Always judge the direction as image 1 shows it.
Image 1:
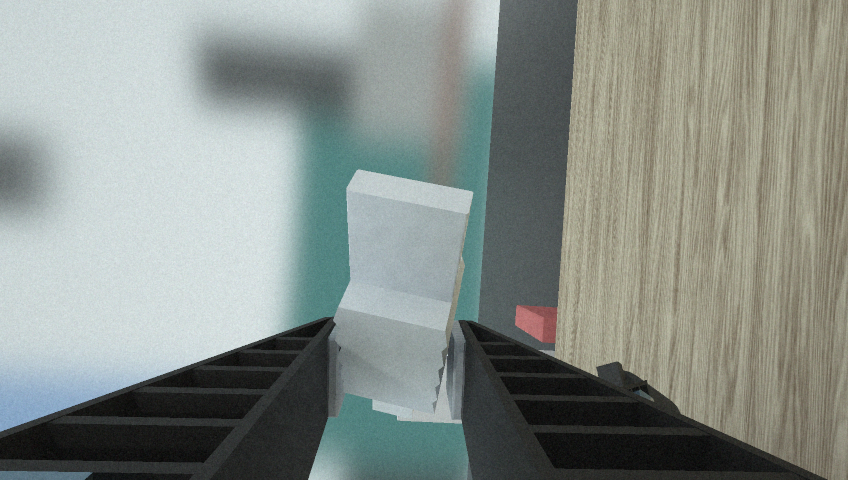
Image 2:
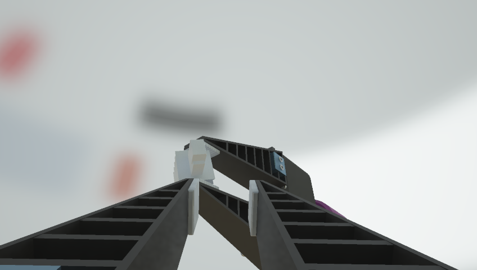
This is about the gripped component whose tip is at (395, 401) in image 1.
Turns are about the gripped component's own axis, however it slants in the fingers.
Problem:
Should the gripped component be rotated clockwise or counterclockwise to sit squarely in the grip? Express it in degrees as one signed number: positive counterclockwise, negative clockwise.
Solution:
12
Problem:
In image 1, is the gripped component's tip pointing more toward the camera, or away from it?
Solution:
Away
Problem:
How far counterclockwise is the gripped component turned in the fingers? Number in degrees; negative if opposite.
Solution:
-12
